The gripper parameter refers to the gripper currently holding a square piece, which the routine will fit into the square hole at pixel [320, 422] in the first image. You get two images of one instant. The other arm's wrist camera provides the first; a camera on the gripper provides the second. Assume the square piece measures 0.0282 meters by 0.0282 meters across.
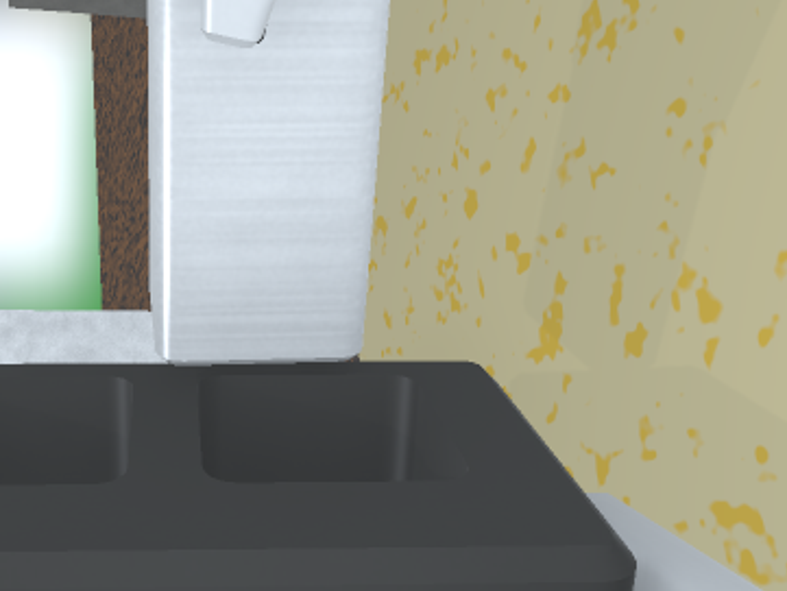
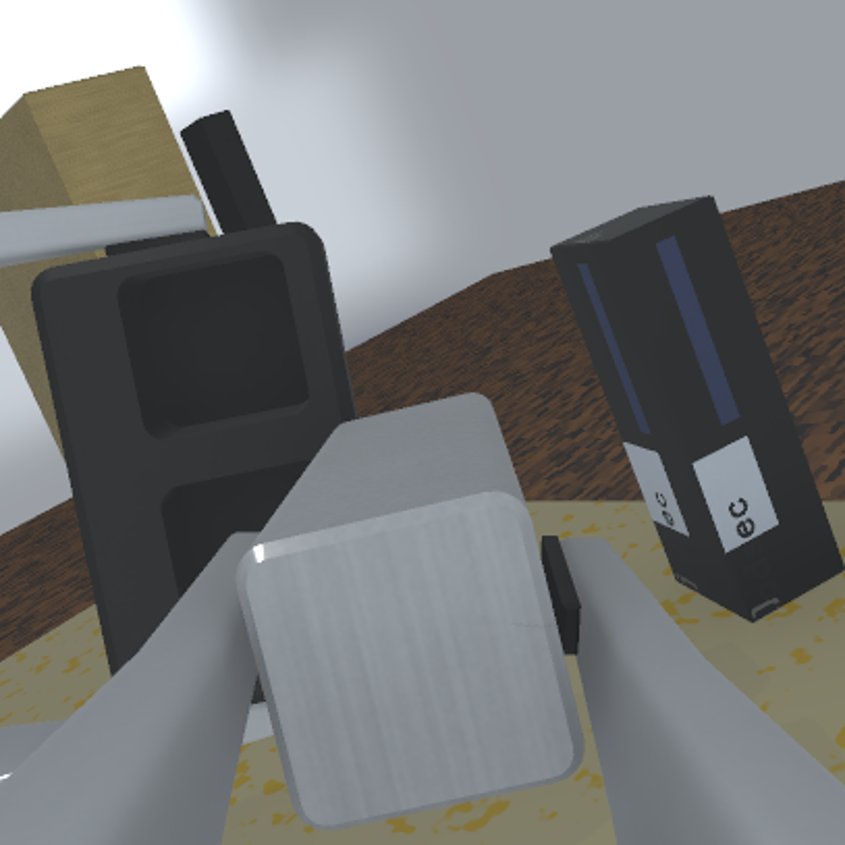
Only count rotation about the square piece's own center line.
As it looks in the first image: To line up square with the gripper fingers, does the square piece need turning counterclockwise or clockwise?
clockwise

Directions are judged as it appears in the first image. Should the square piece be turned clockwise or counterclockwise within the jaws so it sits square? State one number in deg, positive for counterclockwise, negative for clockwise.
-15

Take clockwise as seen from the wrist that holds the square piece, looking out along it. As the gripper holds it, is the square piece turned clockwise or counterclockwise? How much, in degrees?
counterclockwise, 15 deg

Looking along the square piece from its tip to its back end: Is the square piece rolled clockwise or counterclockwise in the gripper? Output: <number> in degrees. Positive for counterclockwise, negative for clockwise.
-15
